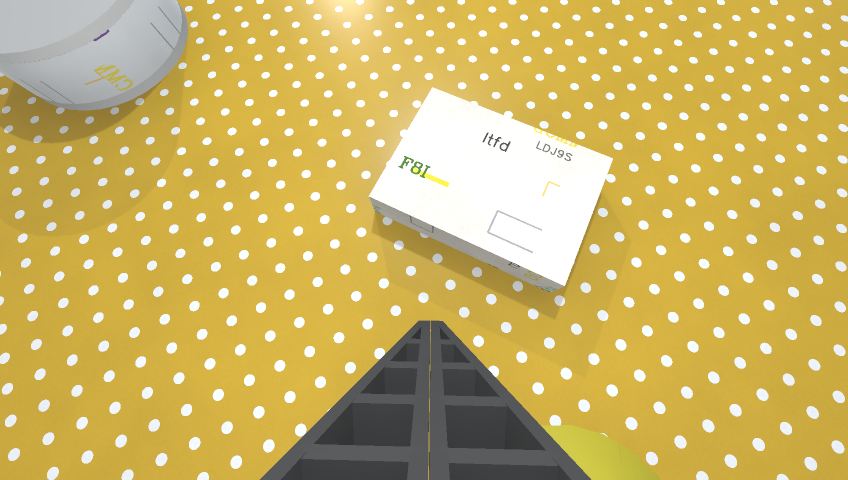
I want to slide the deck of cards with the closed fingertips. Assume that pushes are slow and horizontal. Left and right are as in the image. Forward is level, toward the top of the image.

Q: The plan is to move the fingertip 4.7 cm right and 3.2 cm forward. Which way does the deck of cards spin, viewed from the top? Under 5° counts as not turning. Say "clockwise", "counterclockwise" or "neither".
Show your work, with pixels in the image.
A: The push goes from (430, 331) to (547, 249).
In the image, it goes mostly right.
The center of mass is at (488, 186).
The push's line passes below the center of mass.
Pushing right, below the center of mass, turns it counterclockwise.
Answer: counterclockwise

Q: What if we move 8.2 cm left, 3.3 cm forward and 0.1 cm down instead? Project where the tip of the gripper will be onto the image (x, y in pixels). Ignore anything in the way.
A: (228, 247)

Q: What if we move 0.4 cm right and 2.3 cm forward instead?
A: (439, 269)
